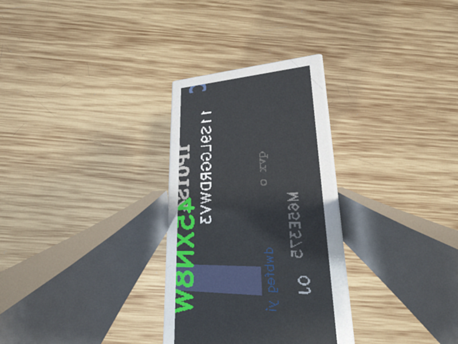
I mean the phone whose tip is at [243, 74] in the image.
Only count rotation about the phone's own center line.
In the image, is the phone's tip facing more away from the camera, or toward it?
away
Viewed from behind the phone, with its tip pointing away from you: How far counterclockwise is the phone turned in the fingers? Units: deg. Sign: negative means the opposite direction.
15
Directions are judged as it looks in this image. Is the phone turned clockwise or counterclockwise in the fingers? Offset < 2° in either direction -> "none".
counterclockwise
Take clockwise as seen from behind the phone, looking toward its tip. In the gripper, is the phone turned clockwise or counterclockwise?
counterclockwise
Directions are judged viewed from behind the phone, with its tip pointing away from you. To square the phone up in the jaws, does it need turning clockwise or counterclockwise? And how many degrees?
15° clockwise
